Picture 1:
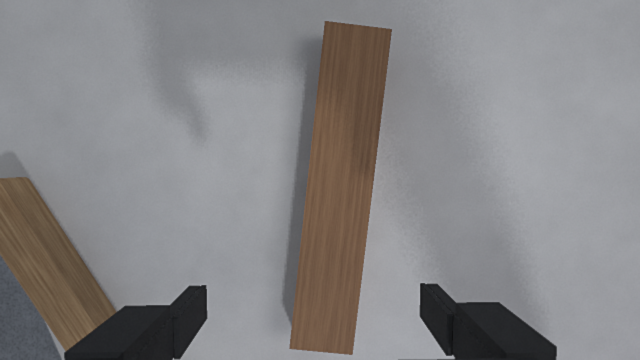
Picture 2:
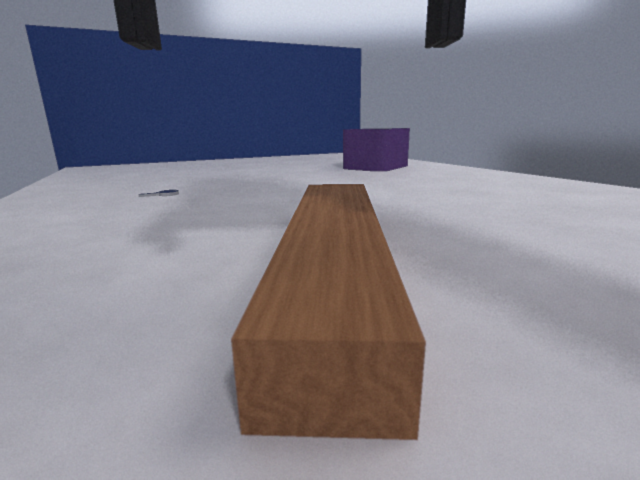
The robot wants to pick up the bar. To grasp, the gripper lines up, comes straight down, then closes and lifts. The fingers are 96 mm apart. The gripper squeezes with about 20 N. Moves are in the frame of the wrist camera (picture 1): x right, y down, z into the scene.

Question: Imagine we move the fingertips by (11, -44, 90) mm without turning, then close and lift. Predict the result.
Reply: It's held firmly, and lifts cleanly.

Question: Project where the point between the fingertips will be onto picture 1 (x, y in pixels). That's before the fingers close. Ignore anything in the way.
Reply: (331, 194)

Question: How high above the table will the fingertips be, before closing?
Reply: 9 mm

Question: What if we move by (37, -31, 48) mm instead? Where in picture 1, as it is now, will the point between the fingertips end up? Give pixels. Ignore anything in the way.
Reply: (377, 218)

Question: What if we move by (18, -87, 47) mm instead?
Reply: (344, 125)
